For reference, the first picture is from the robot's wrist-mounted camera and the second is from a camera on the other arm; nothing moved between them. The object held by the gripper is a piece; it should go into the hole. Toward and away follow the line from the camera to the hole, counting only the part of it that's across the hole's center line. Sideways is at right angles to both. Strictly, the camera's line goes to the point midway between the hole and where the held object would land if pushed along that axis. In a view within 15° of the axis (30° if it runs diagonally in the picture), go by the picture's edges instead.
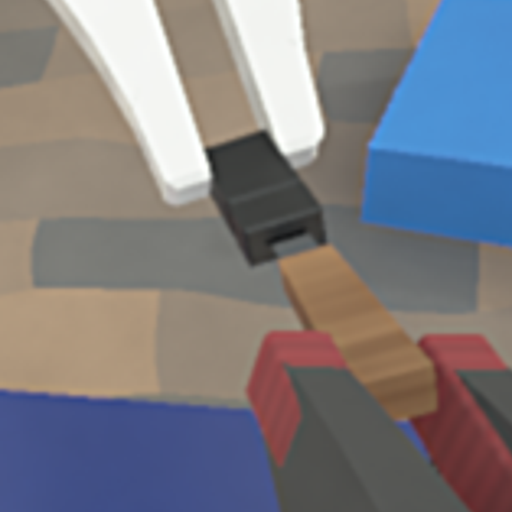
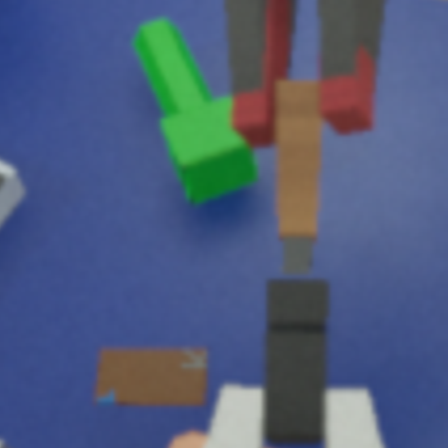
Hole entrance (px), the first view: (286, 238)
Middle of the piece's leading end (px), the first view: (291, 242)
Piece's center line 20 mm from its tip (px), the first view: (353, 338)
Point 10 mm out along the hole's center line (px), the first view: (313, 282)
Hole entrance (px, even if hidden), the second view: (297, 283)
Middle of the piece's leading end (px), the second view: (296, 274)
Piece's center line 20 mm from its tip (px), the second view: (299, 148)
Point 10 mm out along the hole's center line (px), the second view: (299, 218)
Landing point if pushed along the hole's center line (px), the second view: (296, 283)
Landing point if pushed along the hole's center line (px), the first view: (287, 237)
